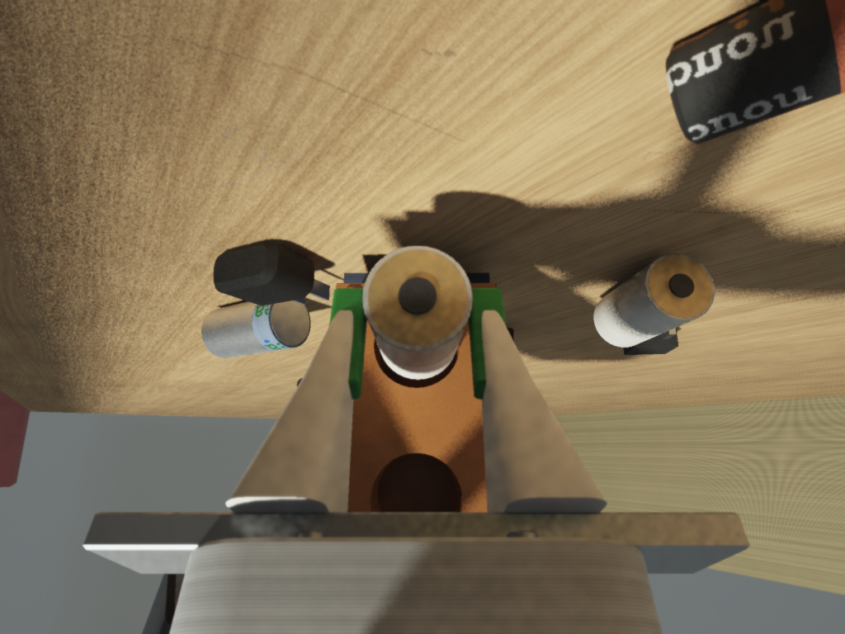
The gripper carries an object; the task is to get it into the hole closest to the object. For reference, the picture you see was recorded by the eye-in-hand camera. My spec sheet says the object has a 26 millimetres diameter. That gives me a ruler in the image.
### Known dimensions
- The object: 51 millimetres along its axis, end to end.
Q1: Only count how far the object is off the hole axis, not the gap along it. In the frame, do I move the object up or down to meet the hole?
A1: down

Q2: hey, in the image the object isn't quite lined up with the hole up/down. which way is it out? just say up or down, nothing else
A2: up
